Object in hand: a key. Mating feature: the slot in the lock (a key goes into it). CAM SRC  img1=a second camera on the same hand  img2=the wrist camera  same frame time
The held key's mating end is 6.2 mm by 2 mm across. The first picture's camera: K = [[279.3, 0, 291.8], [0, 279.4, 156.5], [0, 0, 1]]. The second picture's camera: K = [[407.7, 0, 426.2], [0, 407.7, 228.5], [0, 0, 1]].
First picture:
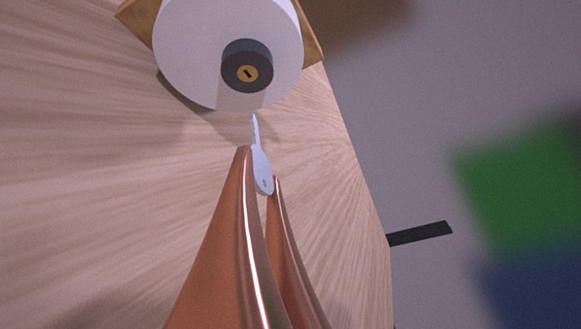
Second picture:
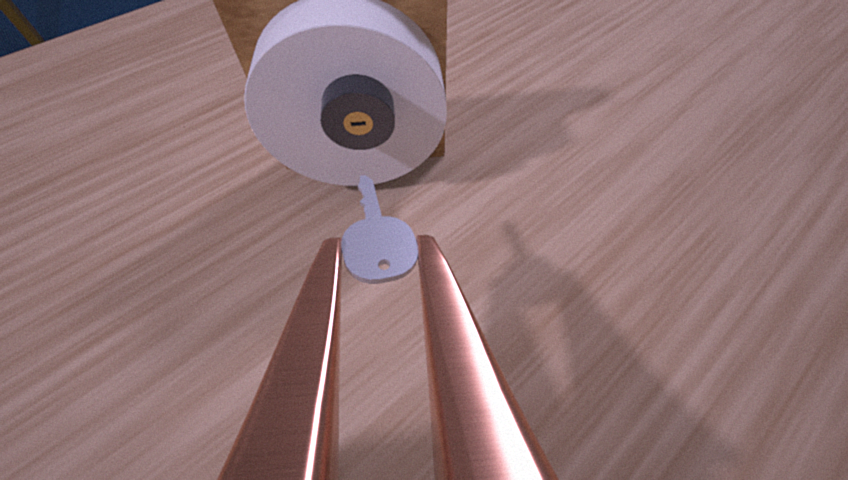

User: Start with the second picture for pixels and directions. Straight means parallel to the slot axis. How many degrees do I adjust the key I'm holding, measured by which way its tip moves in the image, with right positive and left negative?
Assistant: 9°

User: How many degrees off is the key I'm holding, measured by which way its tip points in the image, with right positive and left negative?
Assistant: -9°

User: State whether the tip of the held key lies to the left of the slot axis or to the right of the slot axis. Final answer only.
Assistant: Right

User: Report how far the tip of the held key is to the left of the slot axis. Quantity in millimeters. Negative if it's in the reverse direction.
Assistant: -1.8

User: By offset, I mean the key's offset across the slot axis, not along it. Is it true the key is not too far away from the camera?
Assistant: Yes

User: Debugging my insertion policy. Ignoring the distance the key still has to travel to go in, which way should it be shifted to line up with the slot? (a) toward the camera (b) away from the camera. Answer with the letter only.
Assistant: b

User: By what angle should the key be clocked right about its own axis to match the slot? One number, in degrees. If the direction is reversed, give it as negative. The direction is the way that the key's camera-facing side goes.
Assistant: -6

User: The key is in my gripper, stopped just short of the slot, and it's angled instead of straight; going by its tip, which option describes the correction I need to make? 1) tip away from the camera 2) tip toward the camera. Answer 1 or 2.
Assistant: 2

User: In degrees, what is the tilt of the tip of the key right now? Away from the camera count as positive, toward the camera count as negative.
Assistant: +2°

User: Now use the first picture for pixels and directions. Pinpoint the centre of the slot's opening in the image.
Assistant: (247, 73)

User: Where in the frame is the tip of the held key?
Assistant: (252, 114)

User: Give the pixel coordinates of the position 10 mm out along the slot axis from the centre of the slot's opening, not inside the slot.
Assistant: (247, 85)

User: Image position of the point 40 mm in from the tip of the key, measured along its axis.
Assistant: (261, 183)

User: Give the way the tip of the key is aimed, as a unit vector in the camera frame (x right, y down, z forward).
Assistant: [-0.18, -0.88, 0.44]

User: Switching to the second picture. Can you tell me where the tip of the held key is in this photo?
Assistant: (362, 177)

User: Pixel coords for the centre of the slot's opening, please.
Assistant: (358, 123)

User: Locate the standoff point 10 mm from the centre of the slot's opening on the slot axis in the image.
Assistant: (358, 139)

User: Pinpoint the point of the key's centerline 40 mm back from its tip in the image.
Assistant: (384, 265)

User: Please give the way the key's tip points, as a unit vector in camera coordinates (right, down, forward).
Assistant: [-0.26, -0.78, 0.57]

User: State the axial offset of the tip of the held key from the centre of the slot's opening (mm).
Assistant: 32.3 mm

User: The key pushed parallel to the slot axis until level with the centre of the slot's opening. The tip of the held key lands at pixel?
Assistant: (362, 120)

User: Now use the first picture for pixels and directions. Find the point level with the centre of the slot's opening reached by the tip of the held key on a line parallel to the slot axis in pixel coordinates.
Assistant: (251, 75)
